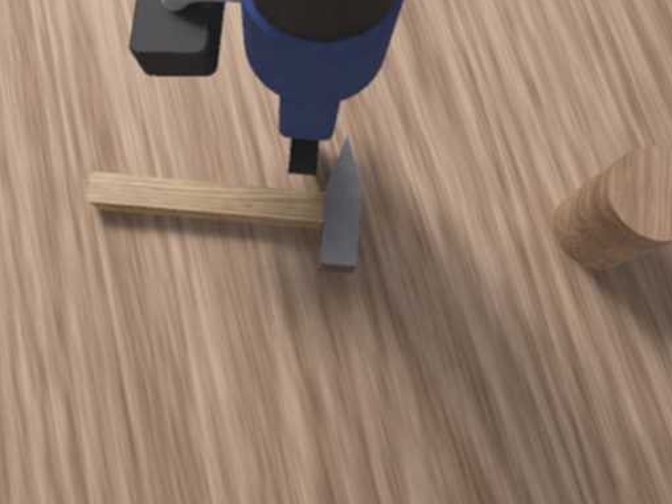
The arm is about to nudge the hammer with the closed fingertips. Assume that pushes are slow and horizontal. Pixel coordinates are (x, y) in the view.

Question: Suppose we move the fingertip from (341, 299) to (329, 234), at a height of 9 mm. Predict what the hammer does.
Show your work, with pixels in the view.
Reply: In the view, it goes mostly up.
The center of mass is at (326, 214).
The push's line passes through the center of mass.
Pushing up, through the center of mass, slides it with almost no turn.
Answer: It slides along with almost no turn.
